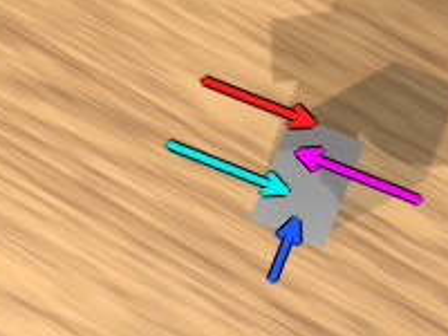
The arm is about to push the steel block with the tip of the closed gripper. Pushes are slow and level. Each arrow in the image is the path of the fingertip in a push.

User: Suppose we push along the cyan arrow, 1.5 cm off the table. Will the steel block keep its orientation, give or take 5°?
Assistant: No.

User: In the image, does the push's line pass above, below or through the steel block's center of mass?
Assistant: Below it

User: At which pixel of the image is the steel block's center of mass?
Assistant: (306, 179)

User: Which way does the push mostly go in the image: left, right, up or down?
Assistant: right
